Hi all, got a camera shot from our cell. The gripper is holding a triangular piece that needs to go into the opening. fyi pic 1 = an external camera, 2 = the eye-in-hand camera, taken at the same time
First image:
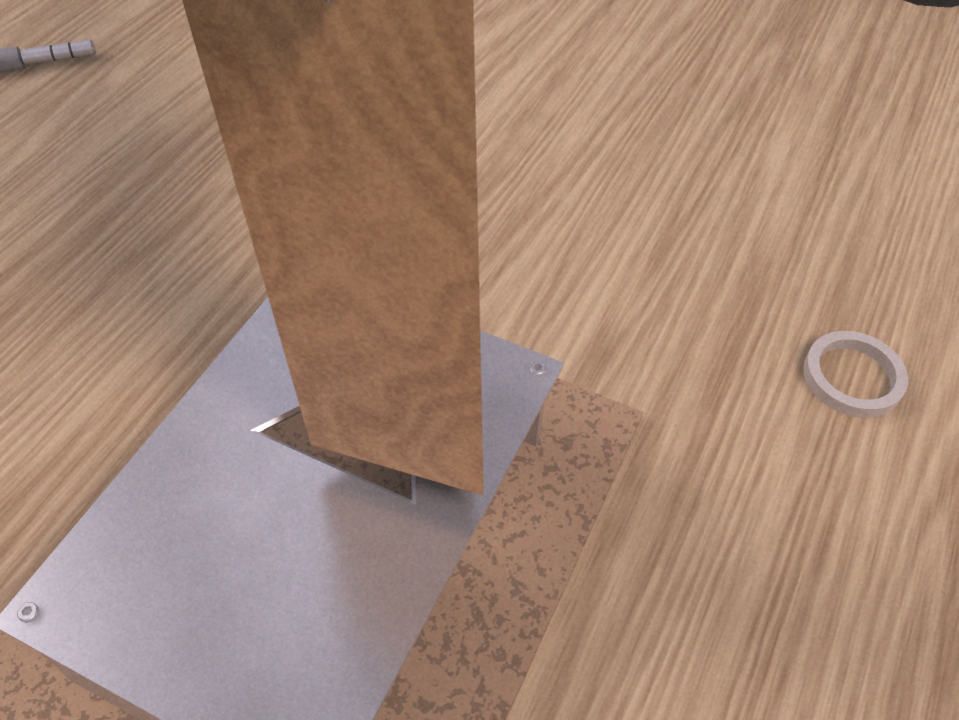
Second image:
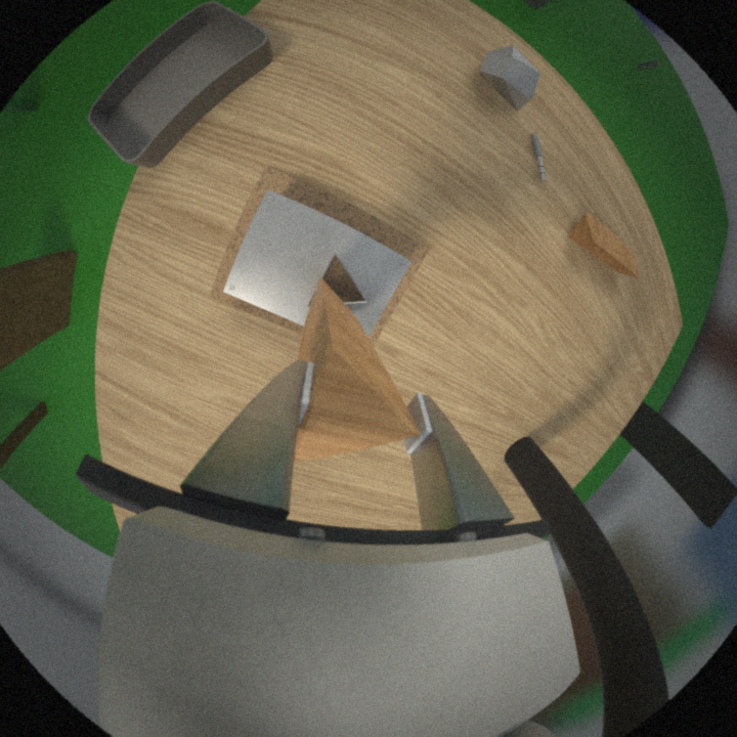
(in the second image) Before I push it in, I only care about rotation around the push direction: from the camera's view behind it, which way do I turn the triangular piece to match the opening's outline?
Clockwise

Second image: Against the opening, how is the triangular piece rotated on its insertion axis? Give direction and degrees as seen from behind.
Anticlockwise 7°

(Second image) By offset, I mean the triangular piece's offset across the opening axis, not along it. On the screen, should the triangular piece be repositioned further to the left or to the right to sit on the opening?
It should be repositioned further to the right.

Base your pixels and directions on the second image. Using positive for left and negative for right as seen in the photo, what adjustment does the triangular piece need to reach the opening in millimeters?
-8.5 mm

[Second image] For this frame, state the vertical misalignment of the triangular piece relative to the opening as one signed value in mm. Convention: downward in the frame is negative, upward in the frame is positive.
-14.5 mm

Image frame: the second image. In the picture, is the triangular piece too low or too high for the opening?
It's too low in the picture.

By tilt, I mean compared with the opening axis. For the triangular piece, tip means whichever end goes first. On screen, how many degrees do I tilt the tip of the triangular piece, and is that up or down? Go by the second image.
2°, up
